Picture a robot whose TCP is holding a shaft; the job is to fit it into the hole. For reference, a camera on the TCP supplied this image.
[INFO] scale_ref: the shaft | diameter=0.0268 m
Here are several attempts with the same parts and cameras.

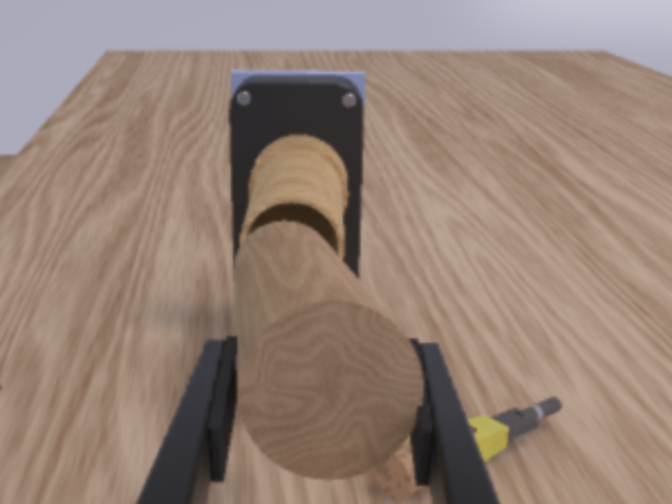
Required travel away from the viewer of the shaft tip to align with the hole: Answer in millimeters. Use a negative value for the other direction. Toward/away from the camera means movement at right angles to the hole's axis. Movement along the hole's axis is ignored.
3.0

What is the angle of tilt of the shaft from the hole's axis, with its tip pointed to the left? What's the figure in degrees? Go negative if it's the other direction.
4

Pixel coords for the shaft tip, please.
(284, 272)

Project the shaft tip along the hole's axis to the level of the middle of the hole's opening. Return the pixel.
(289, 237)

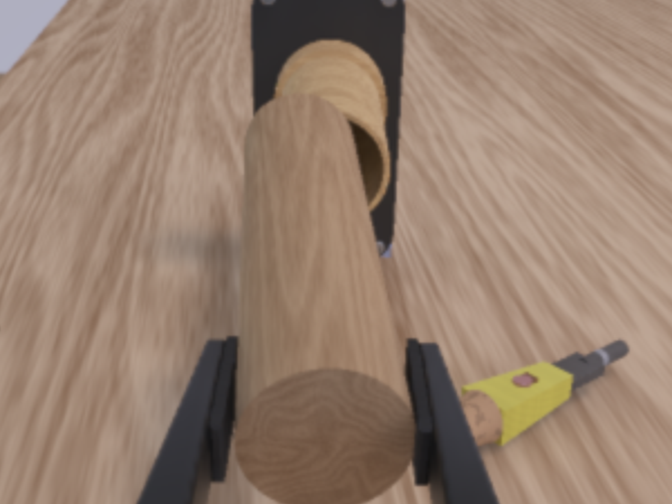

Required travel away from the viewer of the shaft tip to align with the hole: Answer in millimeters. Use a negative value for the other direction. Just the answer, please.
6.1

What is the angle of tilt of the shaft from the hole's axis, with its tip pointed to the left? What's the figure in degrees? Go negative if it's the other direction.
4

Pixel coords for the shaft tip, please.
(299, 146)

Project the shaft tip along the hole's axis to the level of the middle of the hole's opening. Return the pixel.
(299, 145)

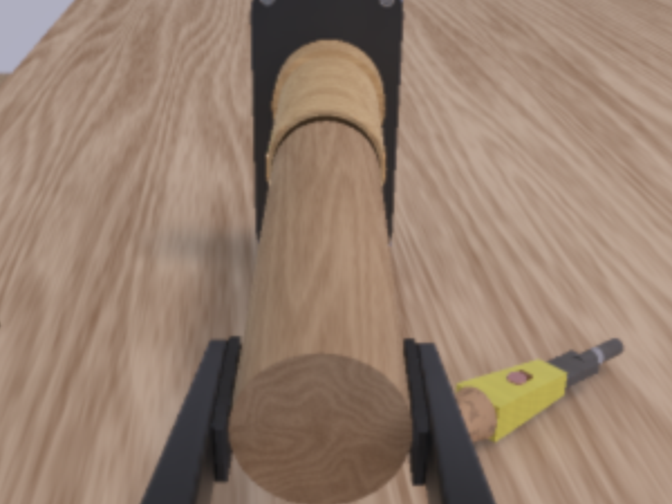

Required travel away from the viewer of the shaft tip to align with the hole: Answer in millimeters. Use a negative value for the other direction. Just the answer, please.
-0.2

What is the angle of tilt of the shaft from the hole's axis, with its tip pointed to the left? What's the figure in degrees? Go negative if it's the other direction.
0

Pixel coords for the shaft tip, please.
(325, 174)

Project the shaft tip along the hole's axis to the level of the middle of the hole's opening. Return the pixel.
(325, 170)

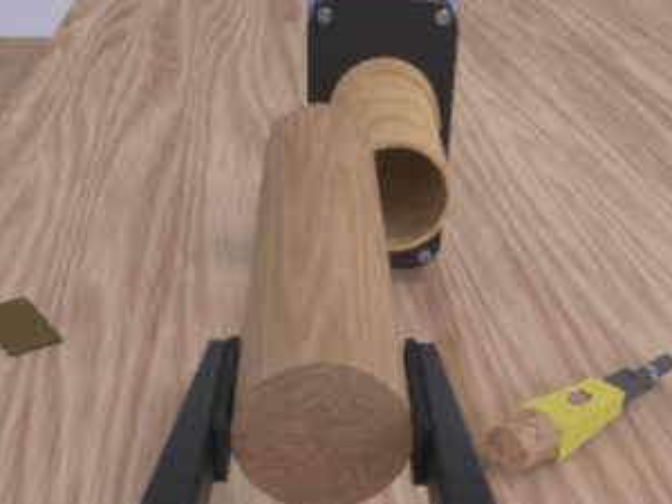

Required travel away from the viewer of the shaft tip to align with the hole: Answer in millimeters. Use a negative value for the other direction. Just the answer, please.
14.3

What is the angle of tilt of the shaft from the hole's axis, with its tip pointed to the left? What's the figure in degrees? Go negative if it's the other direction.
1

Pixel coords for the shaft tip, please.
(318, 157)

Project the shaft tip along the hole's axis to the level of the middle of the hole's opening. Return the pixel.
(319, 149)

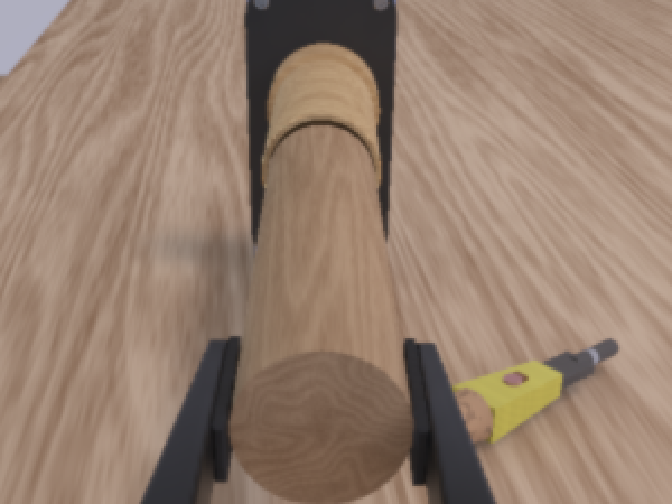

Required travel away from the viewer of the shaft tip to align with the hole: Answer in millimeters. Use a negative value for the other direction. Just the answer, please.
0.0

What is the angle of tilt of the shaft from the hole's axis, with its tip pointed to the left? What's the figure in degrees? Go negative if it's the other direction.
1

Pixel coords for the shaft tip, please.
(321, 178)

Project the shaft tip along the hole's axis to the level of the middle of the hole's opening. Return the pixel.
(321, 173)
